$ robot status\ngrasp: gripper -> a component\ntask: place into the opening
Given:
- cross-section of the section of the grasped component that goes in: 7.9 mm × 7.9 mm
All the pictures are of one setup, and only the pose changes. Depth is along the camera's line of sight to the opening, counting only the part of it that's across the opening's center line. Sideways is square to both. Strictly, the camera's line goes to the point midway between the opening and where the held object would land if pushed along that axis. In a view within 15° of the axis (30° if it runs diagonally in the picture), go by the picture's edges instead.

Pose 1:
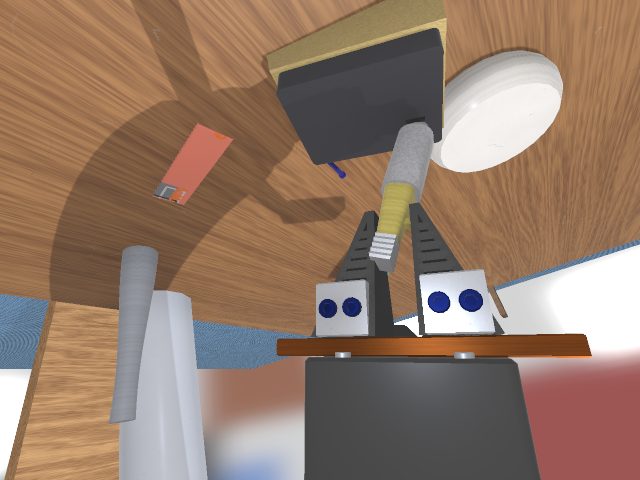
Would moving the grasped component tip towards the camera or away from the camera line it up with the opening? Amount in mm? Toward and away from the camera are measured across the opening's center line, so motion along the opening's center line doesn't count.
away, 2.4 mm
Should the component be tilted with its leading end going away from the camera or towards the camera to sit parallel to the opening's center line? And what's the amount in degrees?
towards, 9.3 degrees
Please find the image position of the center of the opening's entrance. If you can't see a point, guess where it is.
[415, 124]
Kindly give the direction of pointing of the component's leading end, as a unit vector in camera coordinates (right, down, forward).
[0.34, -0.82, 0.46]

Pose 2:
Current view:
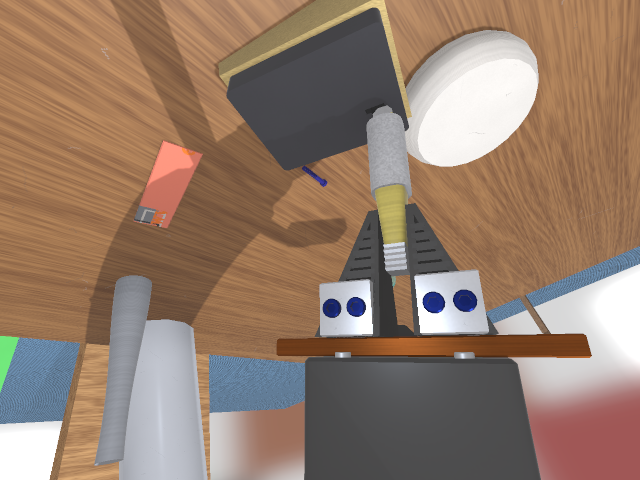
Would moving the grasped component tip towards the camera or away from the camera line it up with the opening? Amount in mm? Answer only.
away, 1.7 mm
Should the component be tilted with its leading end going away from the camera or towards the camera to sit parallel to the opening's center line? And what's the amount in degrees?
away, 11.0 degrees
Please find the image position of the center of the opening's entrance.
[376, 113]
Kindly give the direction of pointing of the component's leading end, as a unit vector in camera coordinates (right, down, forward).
[0.00, -0.94, 0.34]

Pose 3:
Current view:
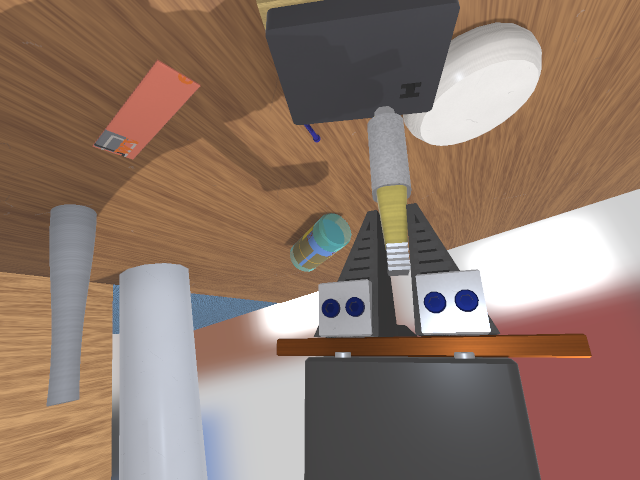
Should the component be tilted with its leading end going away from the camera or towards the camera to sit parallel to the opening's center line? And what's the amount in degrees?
0.0 degrees
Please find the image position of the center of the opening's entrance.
[410, 90]
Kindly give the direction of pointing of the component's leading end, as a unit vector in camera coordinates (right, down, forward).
[0.00, -0.94, 0.34]

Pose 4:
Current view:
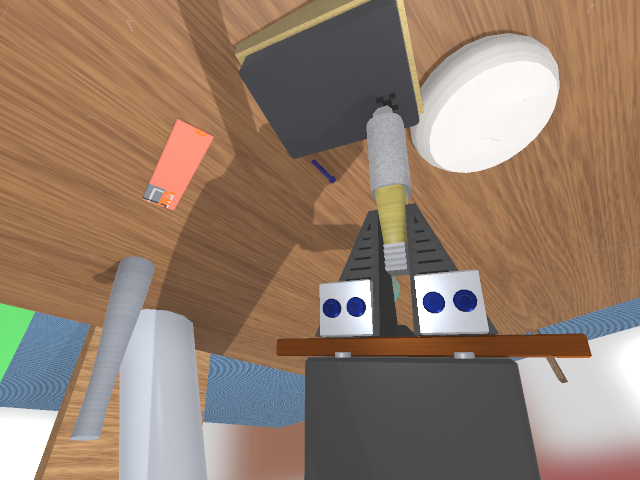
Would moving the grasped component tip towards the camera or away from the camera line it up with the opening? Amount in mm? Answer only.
towards, 0.2 mm
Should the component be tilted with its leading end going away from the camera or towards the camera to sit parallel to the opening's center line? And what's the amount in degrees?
away, 15.9 degrees
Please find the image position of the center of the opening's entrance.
[387, 103]
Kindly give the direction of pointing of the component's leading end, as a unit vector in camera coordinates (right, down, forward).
[0.00, -0.94, 0.34]
